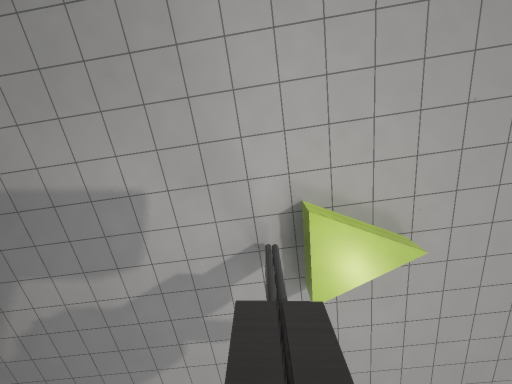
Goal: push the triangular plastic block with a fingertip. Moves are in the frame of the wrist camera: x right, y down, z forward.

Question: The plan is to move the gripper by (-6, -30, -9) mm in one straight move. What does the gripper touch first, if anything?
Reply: Nothing
